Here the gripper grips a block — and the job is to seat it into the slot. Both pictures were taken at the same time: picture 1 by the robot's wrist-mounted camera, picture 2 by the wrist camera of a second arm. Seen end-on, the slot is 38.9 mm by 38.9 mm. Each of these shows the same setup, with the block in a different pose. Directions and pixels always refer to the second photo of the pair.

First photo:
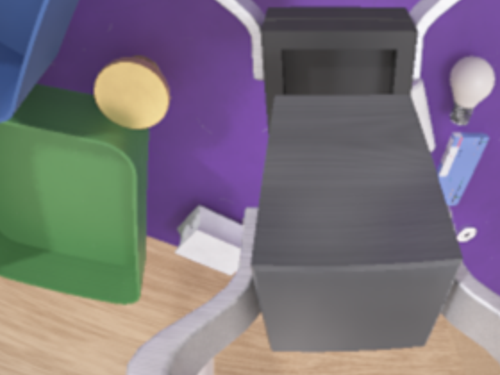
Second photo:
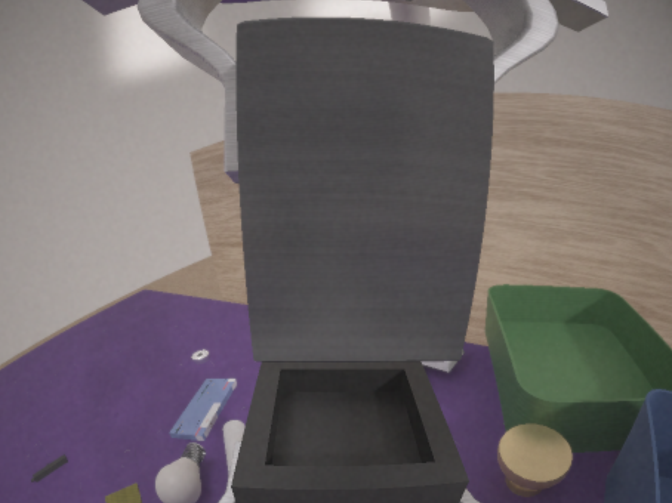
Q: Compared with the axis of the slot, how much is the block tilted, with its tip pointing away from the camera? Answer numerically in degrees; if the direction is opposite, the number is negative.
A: 0
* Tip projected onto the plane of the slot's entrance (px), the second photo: (347, 410)

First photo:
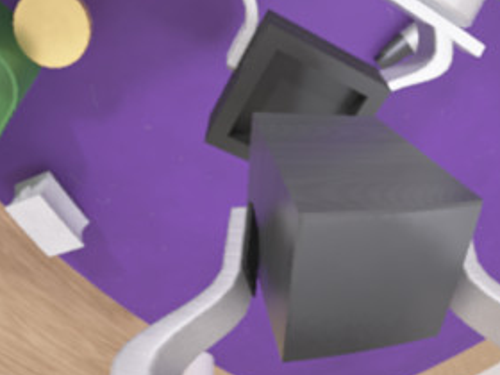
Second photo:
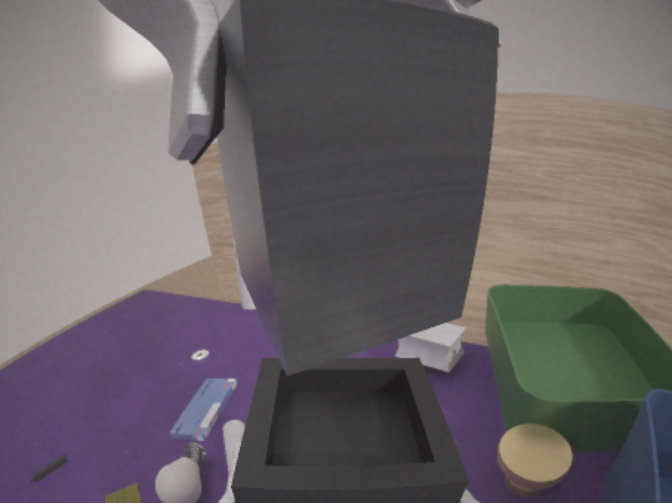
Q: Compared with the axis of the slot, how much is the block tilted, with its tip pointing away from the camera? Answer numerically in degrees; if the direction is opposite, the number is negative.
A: 12
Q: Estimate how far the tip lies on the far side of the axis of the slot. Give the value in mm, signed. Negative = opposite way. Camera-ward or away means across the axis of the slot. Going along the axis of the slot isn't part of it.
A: 2.0
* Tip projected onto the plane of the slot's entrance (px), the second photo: (337, 405)

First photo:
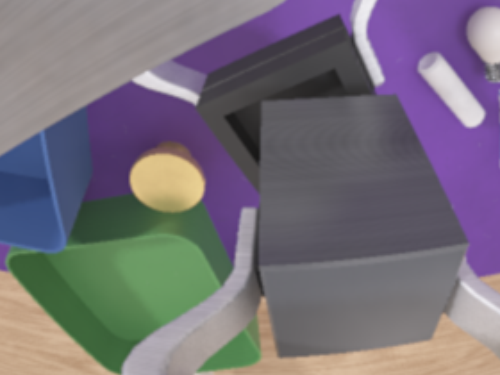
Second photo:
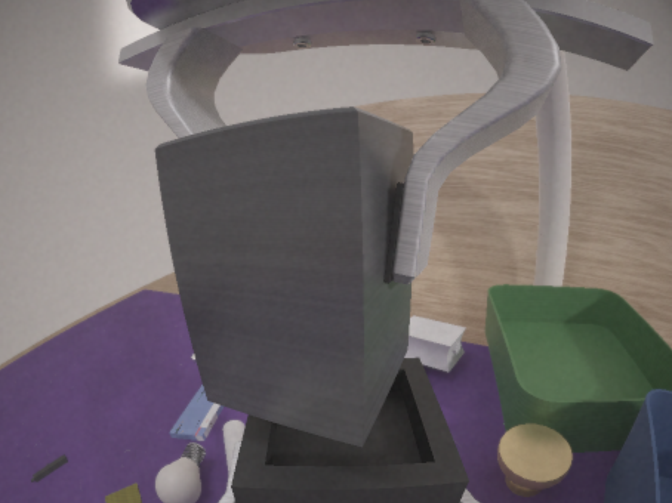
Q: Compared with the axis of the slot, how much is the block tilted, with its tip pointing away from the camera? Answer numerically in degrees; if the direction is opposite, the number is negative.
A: 0
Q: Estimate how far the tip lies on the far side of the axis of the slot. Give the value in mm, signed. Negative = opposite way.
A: -0.4
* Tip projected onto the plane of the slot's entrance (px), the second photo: (315, 410)

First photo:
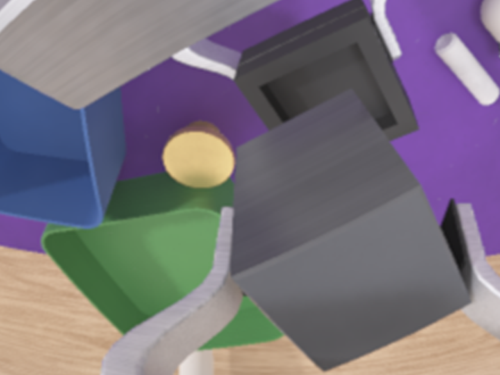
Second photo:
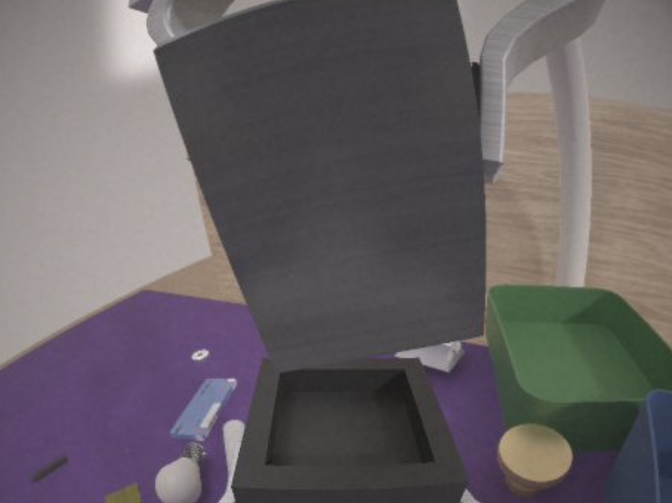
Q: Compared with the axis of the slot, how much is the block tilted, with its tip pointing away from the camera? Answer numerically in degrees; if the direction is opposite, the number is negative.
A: 11
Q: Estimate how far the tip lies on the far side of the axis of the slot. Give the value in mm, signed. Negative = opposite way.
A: -0.2
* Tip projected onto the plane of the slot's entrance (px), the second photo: (361, 411)

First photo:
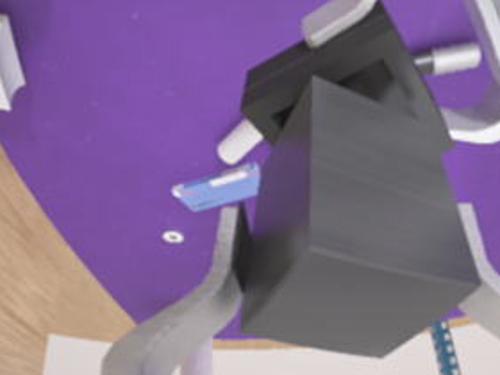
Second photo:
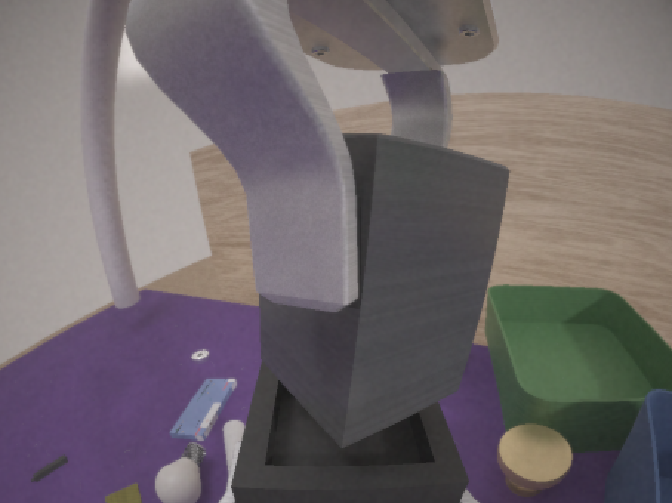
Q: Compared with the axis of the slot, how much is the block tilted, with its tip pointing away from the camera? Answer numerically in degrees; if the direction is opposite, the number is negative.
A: -1
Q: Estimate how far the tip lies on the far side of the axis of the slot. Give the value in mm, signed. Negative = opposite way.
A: 4.0
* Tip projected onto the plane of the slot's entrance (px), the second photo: (356, 401)

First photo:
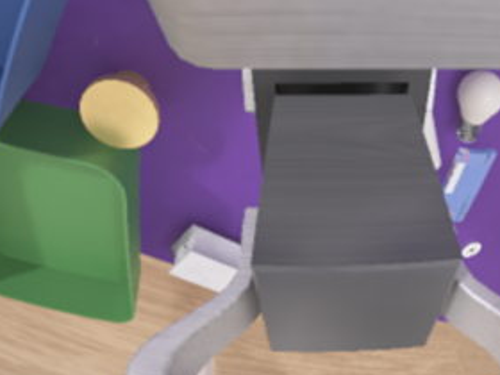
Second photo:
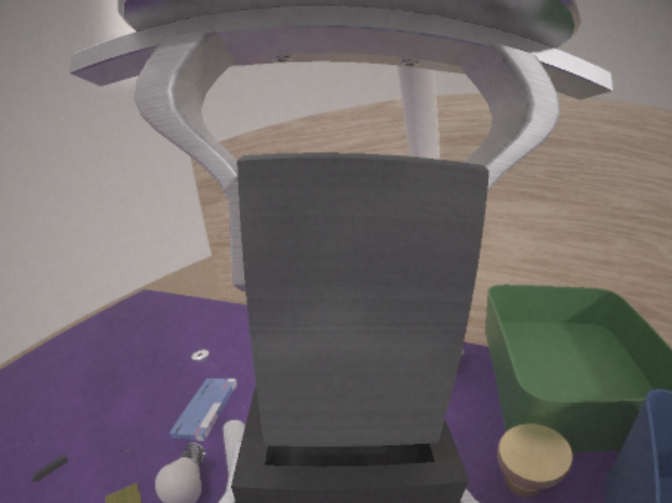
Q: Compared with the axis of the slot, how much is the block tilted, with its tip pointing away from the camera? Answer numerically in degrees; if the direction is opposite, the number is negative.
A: 0
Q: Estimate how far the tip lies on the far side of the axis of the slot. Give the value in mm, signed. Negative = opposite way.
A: 0.0
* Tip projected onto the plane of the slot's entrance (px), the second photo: (346, 410)
